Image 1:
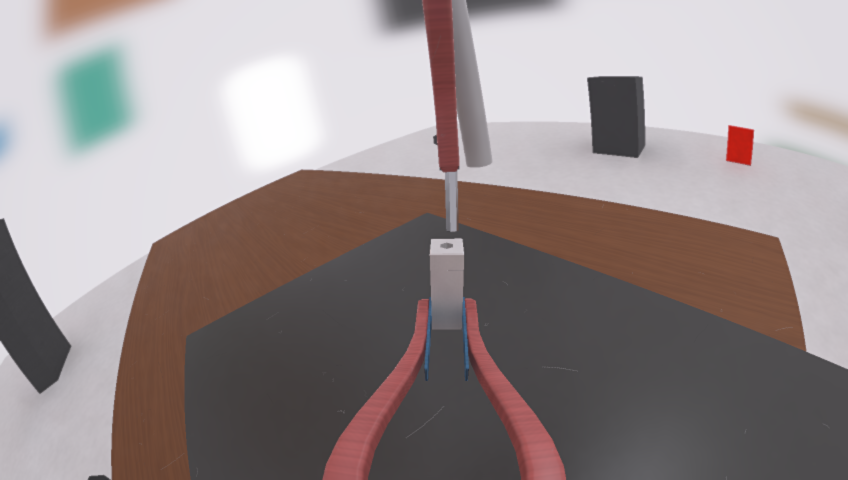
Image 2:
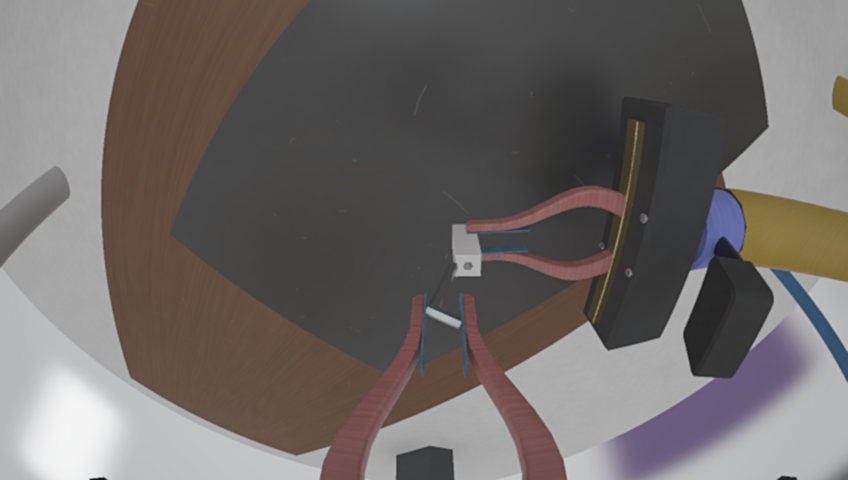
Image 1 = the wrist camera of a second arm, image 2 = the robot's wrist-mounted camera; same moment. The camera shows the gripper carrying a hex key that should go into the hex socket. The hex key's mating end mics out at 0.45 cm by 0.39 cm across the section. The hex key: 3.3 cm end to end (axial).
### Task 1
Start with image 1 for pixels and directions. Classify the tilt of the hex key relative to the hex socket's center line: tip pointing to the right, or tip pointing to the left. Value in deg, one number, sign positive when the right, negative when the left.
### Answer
1
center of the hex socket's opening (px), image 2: (467, 266)
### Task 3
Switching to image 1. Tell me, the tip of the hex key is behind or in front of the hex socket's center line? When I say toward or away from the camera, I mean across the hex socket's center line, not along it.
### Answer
behind
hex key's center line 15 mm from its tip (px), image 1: (451, 188)
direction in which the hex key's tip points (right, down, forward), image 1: [0.03, 0.99, 0.15]
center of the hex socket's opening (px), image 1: (446, 245)
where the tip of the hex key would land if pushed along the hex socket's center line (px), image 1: (452, 237)
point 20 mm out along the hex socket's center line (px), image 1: (446, 188)
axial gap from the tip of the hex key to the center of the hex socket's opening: 2 mm
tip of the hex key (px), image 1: (452, 231)
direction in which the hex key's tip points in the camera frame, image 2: [0.30, -0.45, 0.84]
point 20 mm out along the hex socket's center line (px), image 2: (471, 293)
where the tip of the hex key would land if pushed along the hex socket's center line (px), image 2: (453, 262)
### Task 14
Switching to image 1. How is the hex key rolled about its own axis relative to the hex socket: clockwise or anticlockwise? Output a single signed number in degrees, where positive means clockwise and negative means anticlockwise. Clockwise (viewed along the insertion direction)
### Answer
20
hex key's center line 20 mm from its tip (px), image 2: (441, 292)
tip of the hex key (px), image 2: (453, 265)
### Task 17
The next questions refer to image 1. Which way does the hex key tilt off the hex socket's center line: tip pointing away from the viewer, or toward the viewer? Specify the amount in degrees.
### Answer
16° toward
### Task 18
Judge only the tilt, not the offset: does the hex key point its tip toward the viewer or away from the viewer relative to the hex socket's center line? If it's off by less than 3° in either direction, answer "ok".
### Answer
toward
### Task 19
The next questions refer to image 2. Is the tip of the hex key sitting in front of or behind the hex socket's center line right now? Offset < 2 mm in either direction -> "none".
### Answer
in front
